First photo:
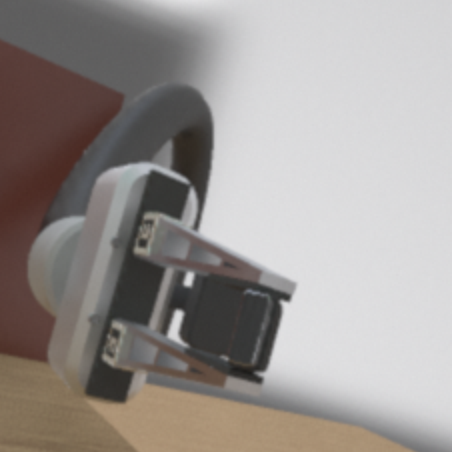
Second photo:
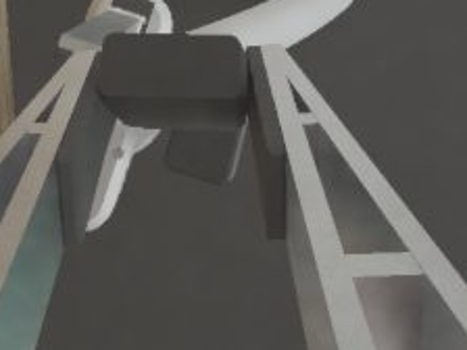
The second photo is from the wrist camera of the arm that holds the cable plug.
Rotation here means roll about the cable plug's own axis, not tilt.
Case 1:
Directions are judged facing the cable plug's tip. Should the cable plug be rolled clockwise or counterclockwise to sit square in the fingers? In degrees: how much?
Clockwise, 4 degrees
